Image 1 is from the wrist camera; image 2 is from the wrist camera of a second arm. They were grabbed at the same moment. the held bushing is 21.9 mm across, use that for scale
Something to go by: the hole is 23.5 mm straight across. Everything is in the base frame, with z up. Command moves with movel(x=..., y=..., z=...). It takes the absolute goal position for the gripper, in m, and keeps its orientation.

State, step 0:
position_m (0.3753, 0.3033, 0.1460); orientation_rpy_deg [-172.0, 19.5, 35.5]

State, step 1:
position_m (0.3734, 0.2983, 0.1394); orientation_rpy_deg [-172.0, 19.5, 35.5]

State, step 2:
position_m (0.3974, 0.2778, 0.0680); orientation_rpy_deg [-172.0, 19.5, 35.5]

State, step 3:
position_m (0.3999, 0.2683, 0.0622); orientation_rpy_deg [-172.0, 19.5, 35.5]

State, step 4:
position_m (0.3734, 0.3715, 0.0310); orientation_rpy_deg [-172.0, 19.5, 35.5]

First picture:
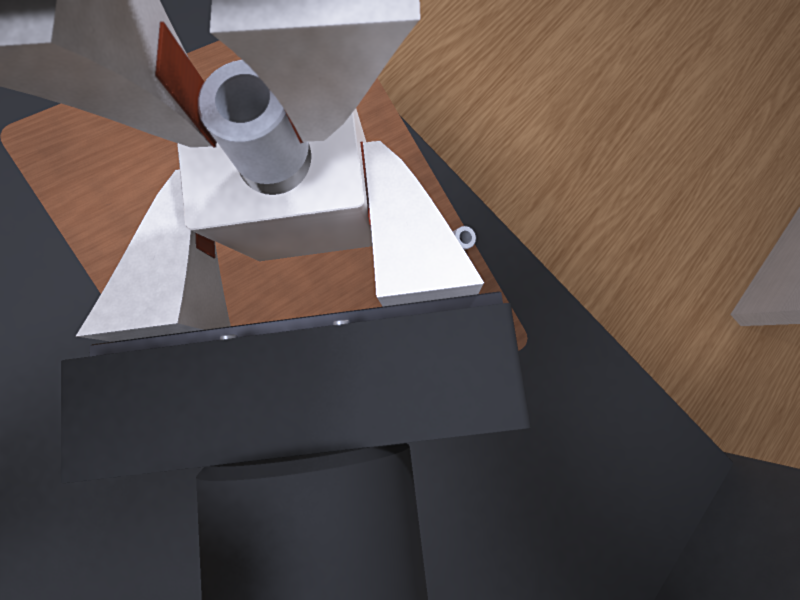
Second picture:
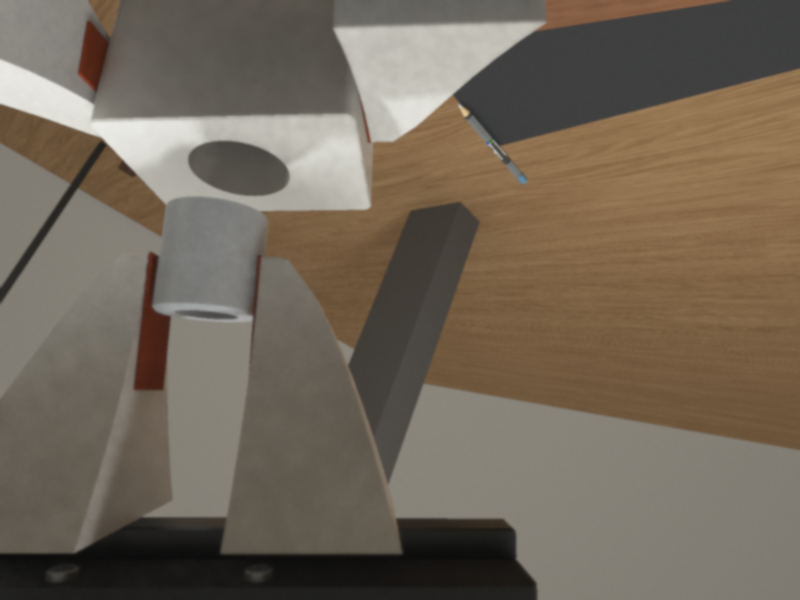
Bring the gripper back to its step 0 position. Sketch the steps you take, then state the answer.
Now at (0.3734, 0.3715, 0.0310)
Move by (0.0019, -0.0682, 0.1150)
x: 0.3734 + 0.0019 = 0.3753
y: 0.3715 - 0.0682 = 0.3033
z: 0.0310 + 0.1150 = 0.1460
=> movel(x=0.3753, y=0.3033, z=0.1460)
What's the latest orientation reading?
[-172.0, 19.5, 35.5]
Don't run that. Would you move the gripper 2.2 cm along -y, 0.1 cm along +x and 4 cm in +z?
movel(x=0.3744, y=0.3495, z=0.0710)
